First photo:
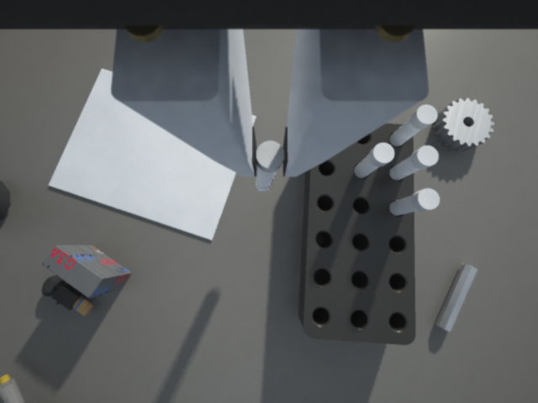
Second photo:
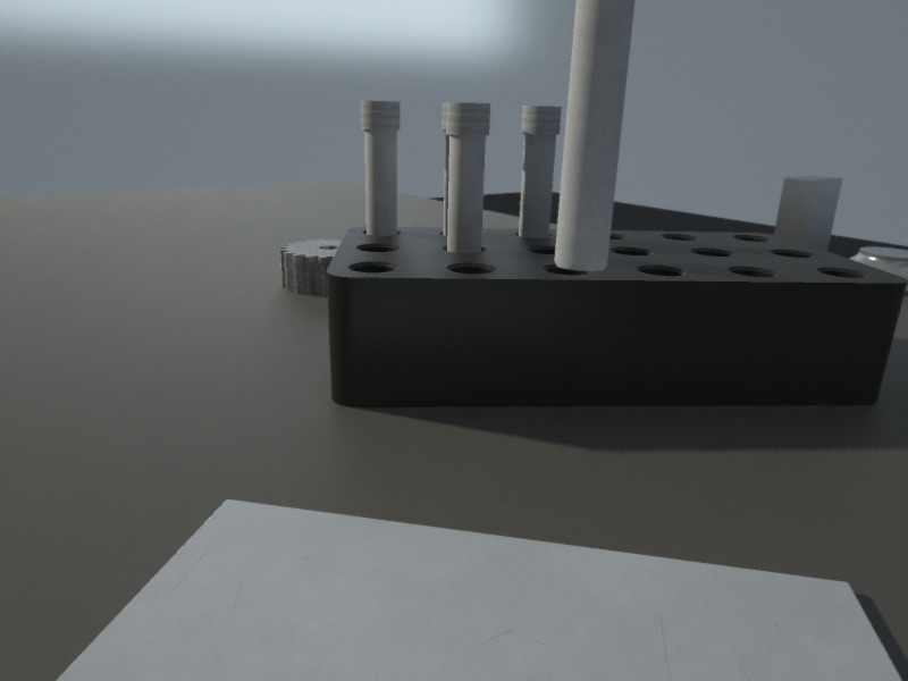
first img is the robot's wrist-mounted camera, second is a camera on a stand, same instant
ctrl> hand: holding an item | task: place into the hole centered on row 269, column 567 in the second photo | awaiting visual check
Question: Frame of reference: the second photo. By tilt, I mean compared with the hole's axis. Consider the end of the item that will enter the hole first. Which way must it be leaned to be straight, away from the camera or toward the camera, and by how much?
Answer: Away from the camera, 4°
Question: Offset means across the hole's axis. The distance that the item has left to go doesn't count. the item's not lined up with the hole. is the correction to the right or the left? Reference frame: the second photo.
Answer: to the left
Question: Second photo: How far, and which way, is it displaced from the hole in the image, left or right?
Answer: 3.2 mm right
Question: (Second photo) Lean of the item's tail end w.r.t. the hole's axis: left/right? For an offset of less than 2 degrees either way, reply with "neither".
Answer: neither
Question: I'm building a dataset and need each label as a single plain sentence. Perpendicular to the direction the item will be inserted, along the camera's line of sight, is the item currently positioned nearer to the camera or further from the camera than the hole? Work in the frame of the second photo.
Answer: It is positioned nearer to the camera.
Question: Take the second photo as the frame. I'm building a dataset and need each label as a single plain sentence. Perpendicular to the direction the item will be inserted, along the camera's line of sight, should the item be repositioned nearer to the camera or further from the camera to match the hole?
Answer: It should be repositioned further from the camera.
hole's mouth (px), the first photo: (325,203)
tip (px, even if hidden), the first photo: (263,184)
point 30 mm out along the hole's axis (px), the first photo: (333,197)
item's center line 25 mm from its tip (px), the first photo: (264,178)
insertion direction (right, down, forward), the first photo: [0.00, 0.16, 0.99]
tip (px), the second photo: (580,267)
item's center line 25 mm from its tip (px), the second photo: (591,149)
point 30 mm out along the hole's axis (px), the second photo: (575,166)
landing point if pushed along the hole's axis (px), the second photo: (575,319)
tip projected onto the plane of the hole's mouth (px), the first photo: (263,187)
